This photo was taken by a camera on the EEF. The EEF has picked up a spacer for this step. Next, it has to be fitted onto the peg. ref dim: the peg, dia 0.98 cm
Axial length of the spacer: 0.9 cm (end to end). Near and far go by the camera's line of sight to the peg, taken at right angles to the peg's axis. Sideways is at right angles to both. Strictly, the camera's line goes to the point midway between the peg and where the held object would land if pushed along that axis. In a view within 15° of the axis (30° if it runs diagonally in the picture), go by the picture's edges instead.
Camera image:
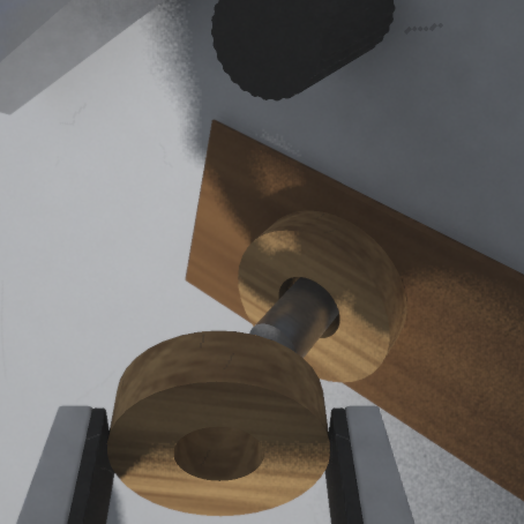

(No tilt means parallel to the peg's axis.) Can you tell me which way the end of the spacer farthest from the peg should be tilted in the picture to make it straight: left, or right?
Left

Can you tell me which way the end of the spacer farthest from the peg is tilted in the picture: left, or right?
Right

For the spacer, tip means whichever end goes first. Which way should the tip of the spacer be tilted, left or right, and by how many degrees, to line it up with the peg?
Right, 33 degrees

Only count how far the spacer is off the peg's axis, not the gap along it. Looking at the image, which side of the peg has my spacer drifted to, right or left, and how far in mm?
Left, 0.9 mm

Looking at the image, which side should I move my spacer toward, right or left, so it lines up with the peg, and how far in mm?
Right, 0.9 mm

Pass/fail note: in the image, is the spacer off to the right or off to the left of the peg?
Off to the left
